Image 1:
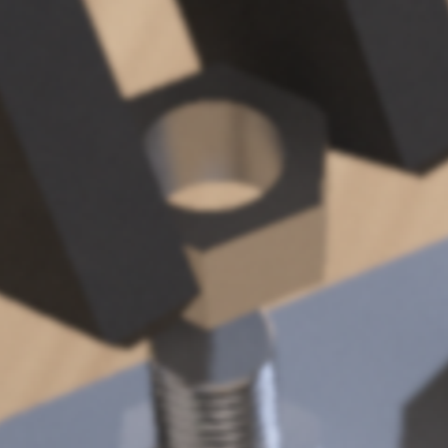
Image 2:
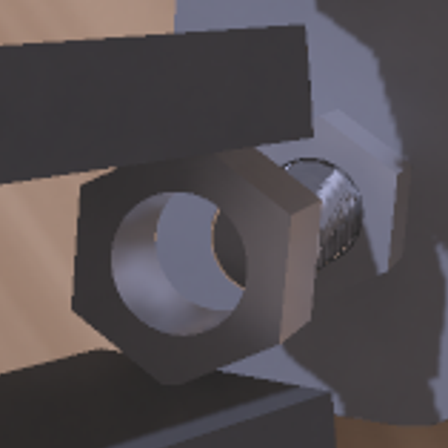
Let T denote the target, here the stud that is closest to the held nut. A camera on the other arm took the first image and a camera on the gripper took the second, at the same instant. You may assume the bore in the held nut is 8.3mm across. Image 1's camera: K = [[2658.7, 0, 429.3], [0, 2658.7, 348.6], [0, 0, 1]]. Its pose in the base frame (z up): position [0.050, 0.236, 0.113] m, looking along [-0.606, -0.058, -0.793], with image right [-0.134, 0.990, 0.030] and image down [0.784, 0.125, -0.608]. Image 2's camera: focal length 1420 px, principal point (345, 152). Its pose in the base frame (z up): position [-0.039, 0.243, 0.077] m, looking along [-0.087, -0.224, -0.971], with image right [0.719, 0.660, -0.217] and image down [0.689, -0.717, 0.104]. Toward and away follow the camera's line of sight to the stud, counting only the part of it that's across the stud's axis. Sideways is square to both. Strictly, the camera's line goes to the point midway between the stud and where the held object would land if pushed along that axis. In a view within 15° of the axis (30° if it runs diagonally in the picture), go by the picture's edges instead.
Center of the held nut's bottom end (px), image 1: (217, 234)
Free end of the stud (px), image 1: (211, 337)
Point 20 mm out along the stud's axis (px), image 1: (198, 114)
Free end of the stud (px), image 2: (263, 239)
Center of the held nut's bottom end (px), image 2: (218, 243)
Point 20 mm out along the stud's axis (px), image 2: (162, 300)
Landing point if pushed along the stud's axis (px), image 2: (256, 222)
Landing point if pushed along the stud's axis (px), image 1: (222, 323)
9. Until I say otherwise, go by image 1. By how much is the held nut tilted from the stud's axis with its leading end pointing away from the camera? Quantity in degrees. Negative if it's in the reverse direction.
-2
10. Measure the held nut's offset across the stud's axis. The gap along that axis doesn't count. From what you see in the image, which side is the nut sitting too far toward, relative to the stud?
The right
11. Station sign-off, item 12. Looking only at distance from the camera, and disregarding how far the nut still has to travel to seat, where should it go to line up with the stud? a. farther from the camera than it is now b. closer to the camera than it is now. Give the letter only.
b
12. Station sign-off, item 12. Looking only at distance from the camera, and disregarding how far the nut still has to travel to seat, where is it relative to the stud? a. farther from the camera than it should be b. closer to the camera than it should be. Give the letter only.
a
